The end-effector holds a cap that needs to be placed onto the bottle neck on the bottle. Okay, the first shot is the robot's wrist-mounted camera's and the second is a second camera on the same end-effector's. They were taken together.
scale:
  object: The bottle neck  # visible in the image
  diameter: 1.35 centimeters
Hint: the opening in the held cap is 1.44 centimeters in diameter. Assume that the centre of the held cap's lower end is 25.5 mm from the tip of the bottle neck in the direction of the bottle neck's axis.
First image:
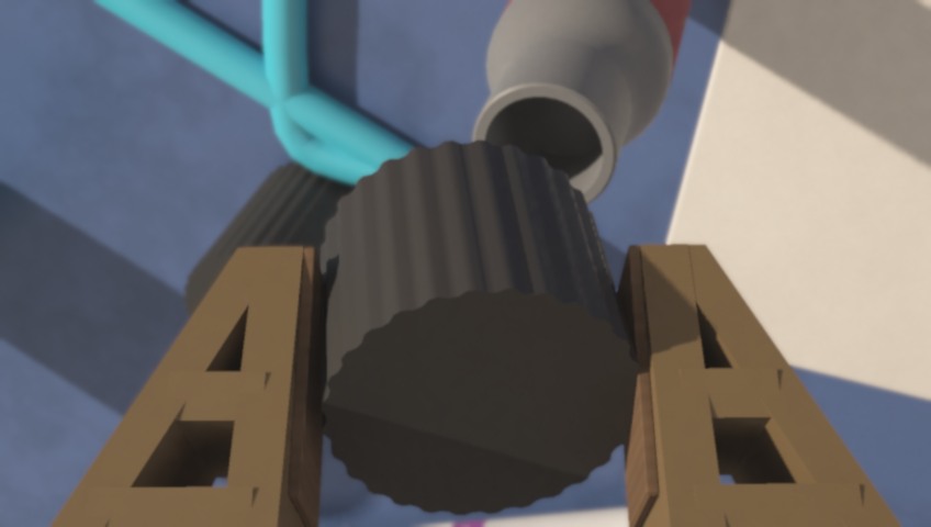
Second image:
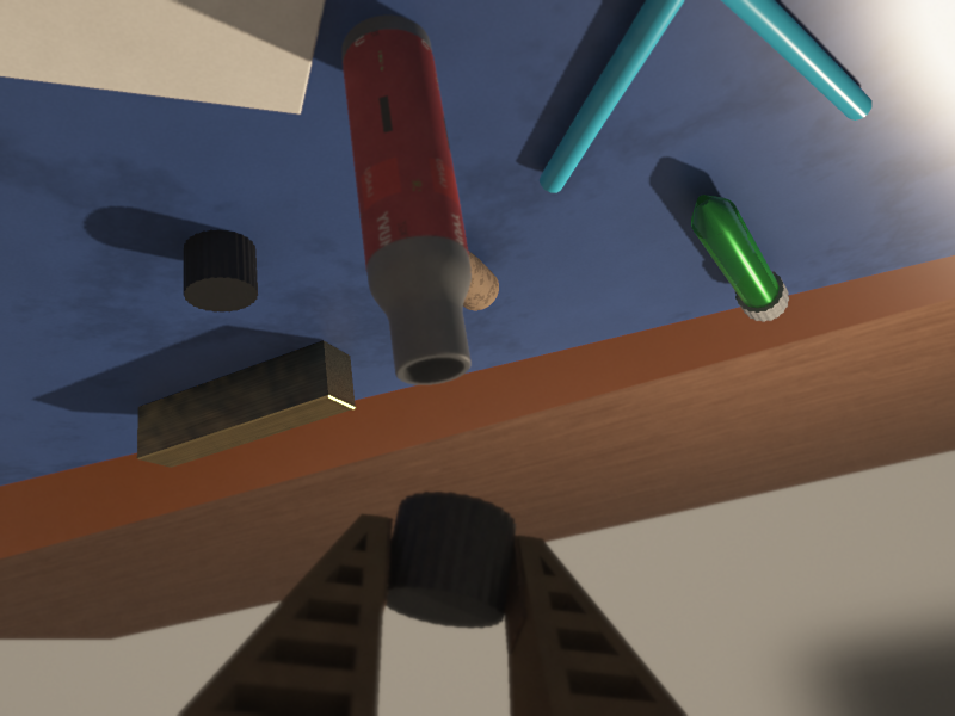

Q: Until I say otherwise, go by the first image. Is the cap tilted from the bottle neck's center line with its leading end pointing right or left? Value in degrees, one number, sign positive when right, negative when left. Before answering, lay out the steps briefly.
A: Leading end at (460, 256)
10 mm back along its center line: (474, 351)
If it were straight, that would be at (422, 336)
The difference has a component of 53.6 px right
At about 15.2 px/mm, that's 53.6 / 15.2 = 3.5 mm
Its back end leans asin(3.5 / 10) = 20° that way, so its leading end points left
Answer: -20
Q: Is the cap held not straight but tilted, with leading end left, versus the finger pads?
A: Yes
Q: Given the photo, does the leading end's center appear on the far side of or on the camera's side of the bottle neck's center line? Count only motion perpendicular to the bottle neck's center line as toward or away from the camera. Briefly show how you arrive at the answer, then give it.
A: The first image: leading end at (460, 256), bottle neck at (543, 151)
The second image: leading end at (457, 517), bottle neck at (433, 370)
Let g be the gap along the axis, d the offset away from the first image's camera, and s the offset to the right in the first image
s ≈ -2.7 mm
In the first image it looks 9.3 mm out along the axis: 0.49 g + 0.87 d + 0.02 s = 9.3
In the second image it looks 25.2 mm out along the axis: 0.92 g - 0.33 d - 0.21 s = 25.2
Solving: g = 25.5 mm, d = -3.6 mm
Answer: Camera's side
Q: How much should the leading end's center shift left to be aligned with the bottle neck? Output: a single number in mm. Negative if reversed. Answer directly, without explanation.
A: -2.7
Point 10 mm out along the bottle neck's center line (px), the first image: (520, 205)
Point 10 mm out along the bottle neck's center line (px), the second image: (441, 423)
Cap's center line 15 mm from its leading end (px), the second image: (441, 605)
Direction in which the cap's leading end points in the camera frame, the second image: [0.15, -0.82, 0.55]
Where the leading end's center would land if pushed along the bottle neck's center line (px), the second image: (436, 379)
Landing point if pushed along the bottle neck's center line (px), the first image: (530, 107)
